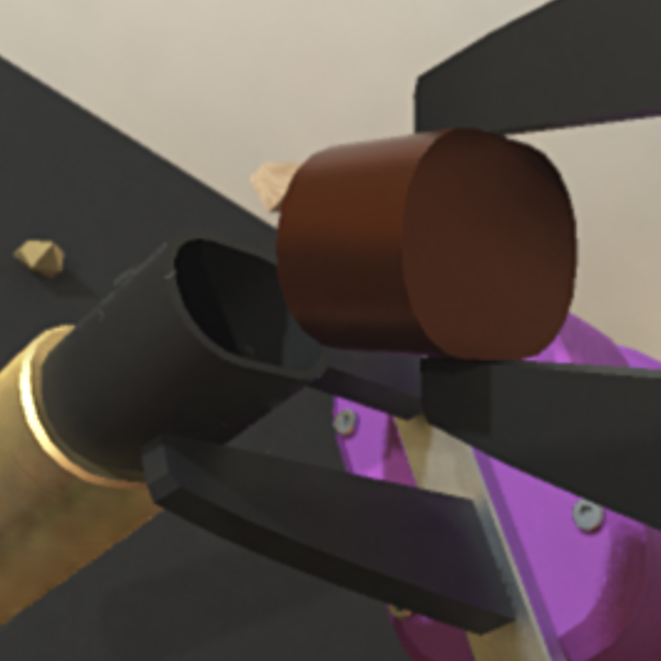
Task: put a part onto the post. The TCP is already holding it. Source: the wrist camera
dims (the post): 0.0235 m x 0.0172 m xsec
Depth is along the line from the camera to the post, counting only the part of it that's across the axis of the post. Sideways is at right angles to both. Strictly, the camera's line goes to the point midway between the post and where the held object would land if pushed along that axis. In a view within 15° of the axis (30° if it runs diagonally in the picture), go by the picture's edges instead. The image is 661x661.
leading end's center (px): (372, 251)
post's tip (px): (251, 304)
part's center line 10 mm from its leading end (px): (447, 248)
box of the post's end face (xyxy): [162, 230, 331, 379]
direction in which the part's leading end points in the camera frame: [-0.70, 0.01, 0.71]
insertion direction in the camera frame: [-0.68, 0.55, 0.48]
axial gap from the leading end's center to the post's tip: 14 mm
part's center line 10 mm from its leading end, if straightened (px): (442, 195)
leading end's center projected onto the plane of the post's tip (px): (285, 319)

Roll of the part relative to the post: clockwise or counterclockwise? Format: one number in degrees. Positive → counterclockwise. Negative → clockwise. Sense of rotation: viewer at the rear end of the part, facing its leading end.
9.2

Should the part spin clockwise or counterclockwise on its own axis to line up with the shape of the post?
clockwise

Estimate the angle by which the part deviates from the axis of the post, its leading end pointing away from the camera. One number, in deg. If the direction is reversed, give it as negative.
23.6

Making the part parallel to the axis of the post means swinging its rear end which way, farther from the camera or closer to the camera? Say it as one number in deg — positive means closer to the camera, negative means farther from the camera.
-23.6

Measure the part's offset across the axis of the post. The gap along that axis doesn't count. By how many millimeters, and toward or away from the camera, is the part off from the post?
3 mm away from the camera.

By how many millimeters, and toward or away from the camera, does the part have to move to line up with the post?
3 mm toward the camera.

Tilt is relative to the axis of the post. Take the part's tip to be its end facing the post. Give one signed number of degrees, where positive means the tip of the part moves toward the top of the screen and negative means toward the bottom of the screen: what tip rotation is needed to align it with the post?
-25.3

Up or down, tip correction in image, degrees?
Down 25.3°

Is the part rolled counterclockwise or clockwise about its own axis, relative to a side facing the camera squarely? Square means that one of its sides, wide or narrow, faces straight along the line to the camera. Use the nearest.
clockwise

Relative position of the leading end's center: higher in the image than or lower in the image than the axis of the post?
lower

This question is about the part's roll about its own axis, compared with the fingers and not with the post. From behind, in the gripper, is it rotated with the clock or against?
with

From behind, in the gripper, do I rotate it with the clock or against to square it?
against
